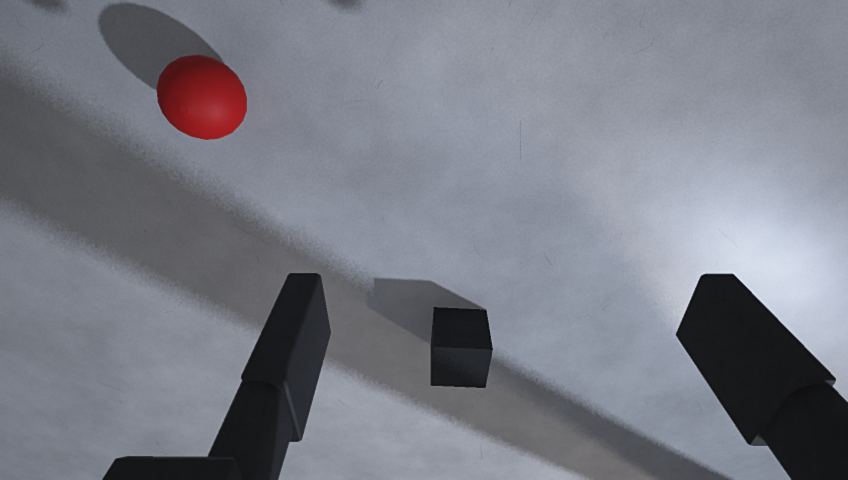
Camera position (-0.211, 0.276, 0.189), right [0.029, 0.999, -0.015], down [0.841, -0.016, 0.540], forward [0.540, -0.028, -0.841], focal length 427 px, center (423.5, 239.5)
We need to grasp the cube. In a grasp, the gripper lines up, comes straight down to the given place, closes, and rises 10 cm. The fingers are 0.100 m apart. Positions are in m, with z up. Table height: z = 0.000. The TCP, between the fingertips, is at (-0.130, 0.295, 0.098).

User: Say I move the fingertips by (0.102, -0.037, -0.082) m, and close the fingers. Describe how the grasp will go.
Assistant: It's held firmly, and lifts cleanly.

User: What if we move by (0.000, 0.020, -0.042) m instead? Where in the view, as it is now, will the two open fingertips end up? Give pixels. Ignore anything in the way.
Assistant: (406, 226) and (685, 226)

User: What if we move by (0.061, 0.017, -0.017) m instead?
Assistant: (403, 392) and (661, 393)

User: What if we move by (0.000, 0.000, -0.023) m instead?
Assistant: (341, 257) and (650, 257)

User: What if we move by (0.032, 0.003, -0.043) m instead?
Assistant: (368, 293) and (615, 294)
